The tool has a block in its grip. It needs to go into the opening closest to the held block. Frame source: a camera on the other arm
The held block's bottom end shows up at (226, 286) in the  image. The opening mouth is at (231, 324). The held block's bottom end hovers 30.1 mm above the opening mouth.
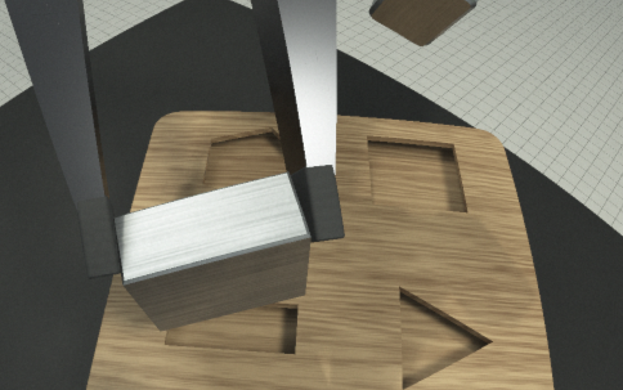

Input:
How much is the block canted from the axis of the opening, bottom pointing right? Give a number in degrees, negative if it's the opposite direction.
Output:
3
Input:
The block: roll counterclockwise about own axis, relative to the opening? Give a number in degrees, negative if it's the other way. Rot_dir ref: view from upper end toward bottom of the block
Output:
19
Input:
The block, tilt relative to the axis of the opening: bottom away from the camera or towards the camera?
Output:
away
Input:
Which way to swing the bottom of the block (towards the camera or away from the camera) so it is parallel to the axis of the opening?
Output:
towards
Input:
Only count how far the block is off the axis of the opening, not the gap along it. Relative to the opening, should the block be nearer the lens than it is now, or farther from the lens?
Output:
Farther
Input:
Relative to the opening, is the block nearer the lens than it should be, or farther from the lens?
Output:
Nearer
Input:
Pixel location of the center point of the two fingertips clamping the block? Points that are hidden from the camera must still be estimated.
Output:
(215, 257)
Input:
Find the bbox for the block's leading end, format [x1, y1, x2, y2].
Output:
[152, 244, 302, 329]
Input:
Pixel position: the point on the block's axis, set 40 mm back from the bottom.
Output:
(209, 231)
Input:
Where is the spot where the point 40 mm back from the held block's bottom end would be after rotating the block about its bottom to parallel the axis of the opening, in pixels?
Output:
(213, 205)
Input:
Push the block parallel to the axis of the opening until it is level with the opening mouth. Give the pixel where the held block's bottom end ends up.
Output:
(232, 328)
